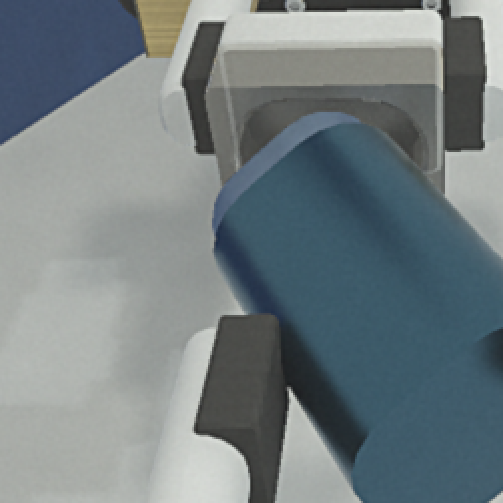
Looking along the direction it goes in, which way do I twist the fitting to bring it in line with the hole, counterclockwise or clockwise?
Twist it 29° clockwise.
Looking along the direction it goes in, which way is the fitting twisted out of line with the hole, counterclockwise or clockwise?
It's twisted 29° counterclockwise out of line.
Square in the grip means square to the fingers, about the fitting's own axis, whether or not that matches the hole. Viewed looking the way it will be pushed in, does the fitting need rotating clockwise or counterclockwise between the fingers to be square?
clockwise
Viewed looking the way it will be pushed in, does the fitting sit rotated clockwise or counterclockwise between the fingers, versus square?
counterclockwise
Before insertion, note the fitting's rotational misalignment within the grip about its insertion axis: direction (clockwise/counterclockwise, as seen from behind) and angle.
Counterclockwise, 28°
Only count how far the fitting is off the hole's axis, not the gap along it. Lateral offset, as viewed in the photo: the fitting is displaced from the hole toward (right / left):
Left
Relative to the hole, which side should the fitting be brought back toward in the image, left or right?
Right
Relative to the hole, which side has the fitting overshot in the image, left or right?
Left
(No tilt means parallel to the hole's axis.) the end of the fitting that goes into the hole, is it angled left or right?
left
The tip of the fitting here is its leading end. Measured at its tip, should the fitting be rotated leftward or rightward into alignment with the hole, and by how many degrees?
Rightward, 28°
